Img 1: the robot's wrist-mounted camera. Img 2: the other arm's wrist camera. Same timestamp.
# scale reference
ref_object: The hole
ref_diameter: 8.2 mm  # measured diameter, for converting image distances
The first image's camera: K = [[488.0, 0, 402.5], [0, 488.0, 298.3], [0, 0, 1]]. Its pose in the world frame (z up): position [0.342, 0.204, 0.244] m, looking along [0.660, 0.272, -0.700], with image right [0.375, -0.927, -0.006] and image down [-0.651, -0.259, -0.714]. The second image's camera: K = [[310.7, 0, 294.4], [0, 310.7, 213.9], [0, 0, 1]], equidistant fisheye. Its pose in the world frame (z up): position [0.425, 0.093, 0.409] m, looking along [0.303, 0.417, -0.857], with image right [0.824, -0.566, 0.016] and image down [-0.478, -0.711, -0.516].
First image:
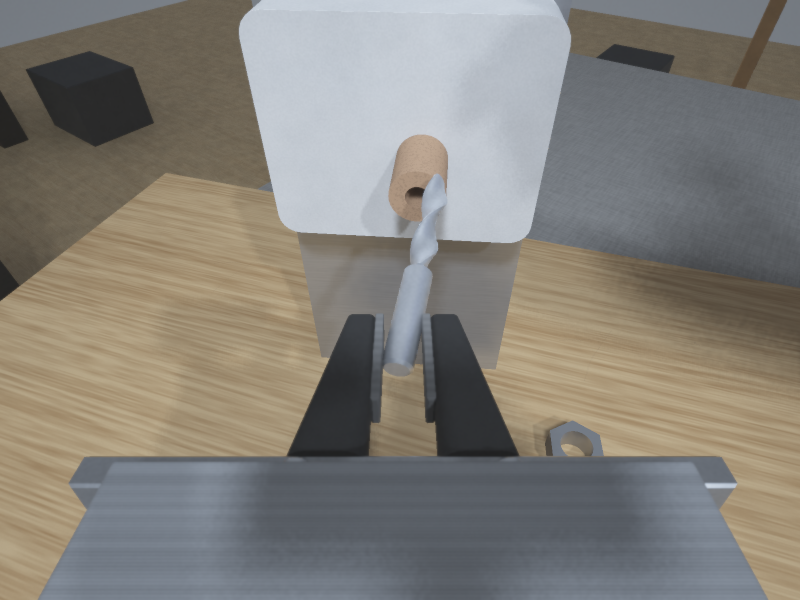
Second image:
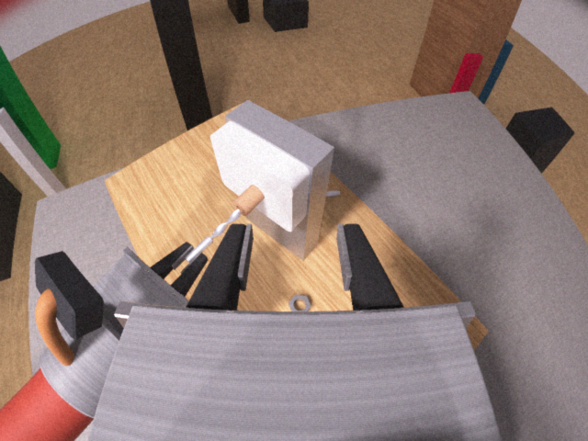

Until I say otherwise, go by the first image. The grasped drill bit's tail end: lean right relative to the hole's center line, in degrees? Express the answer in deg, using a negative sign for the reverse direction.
-5
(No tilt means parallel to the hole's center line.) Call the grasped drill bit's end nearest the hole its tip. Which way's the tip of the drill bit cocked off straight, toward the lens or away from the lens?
Toward
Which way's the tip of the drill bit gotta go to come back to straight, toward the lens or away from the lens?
Away
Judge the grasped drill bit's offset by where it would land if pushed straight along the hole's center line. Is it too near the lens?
Yes
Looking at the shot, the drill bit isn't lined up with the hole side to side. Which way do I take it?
Left
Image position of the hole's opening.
(417, 197)
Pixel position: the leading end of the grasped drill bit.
(438, 183)
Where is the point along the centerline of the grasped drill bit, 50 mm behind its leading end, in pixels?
(409, 311)
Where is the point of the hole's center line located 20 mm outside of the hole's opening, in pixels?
(412, 233)
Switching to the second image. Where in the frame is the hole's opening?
(239, 208)
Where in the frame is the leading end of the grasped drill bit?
(239, 211)
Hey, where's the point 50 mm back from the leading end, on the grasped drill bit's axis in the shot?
(200, 248)
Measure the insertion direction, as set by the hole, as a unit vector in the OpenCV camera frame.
[0.63, -0.66, 0.41]
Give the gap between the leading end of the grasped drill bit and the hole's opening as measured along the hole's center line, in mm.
5.4 mm
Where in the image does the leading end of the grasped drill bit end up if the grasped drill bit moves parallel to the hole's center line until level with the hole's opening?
(243, 207)
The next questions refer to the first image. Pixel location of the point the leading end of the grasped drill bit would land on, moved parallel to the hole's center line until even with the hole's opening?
(439, 174)
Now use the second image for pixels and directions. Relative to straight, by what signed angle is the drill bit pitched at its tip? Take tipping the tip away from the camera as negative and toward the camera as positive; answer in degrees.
+10°
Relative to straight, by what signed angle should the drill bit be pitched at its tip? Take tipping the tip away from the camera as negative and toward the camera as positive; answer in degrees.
-10°
